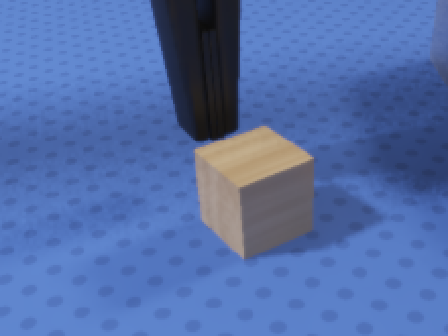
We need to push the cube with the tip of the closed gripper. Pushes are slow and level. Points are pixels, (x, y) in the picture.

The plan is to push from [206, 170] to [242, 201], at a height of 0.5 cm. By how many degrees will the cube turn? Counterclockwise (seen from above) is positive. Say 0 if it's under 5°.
0
